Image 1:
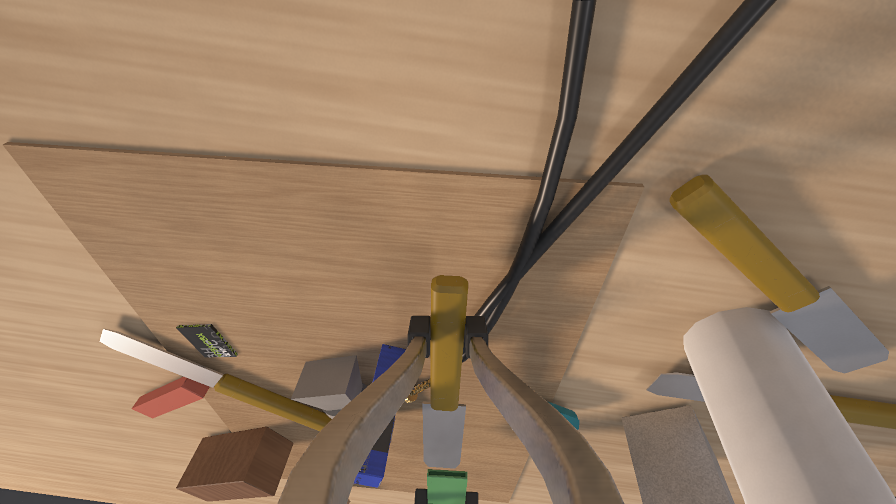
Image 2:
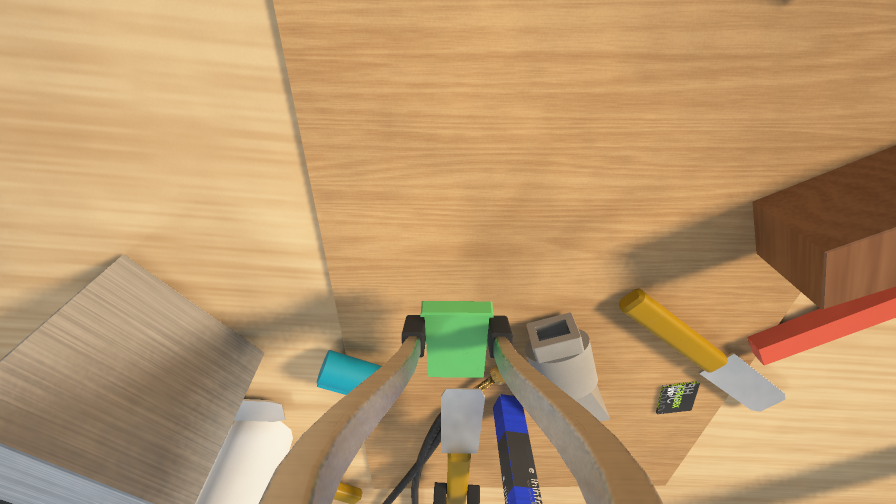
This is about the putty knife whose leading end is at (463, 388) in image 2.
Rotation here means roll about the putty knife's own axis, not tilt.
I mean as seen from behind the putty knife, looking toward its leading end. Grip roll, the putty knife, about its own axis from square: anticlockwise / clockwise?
clockwise

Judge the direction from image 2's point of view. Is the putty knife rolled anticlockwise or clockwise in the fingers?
anticlockwise

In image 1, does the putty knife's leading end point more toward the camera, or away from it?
away

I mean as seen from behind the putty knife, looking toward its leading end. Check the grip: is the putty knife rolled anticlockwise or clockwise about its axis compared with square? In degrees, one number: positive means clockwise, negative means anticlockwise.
+3
